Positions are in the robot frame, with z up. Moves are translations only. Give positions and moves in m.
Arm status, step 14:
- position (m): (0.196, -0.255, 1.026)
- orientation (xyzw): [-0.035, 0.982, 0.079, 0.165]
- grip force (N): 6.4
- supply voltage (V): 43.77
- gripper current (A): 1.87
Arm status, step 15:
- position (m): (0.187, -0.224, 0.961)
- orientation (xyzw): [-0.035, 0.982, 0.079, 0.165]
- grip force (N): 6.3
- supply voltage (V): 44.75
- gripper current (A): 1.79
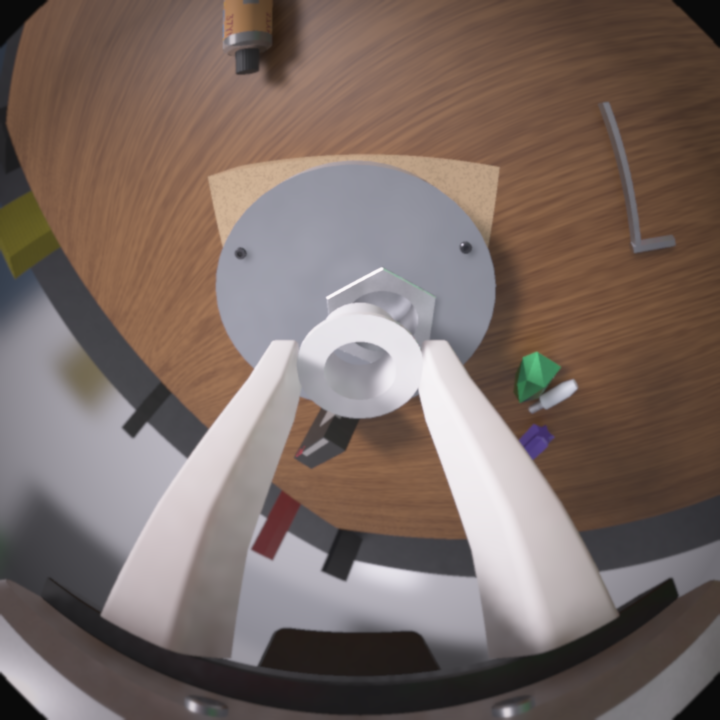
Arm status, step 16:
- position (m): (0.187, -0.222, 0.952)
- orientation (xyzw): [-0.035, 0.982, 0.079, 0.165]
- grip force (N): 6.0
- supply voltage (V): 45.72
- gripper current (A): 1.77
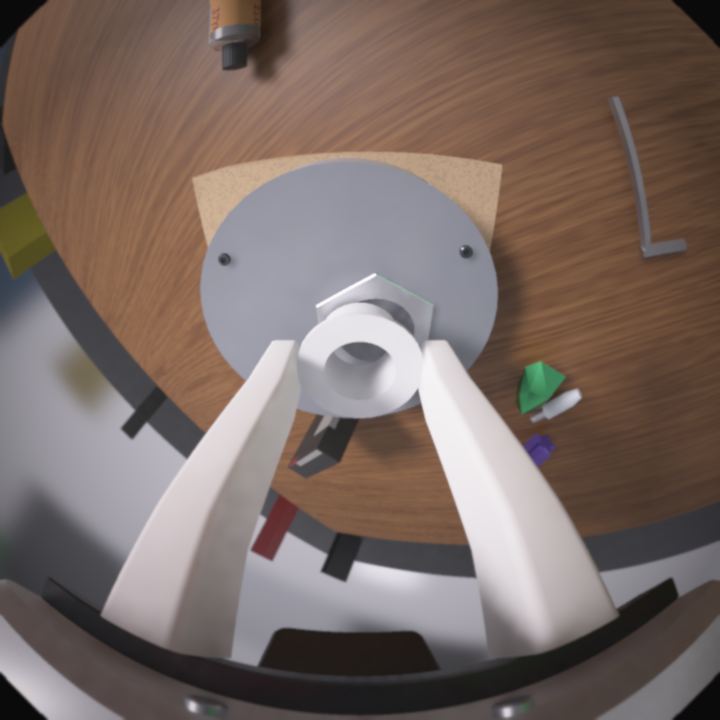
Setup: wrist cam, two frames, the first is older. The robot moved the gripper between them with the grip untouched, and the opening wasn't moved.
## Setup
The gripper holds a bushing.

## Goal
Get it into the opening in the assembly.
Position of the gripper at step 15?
(0.187, -0.224, 0.961)
